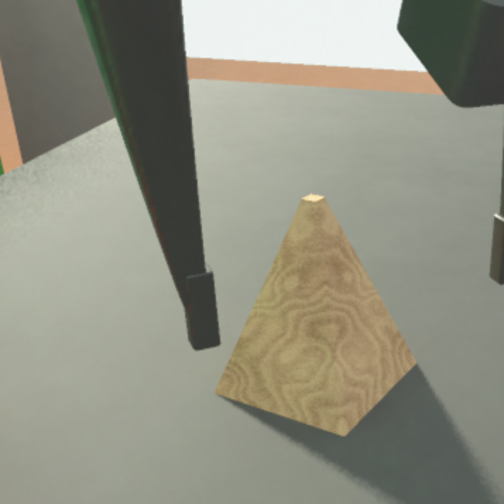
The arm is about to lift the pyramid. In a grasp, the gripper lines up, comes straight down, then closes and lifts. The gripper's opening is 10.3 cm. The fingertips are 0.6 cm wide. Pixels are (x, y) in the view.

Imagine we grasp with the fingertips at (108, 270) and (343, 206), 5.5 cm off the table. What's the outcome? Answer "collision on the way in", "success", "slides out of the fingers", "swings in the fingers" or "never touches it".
never touches it
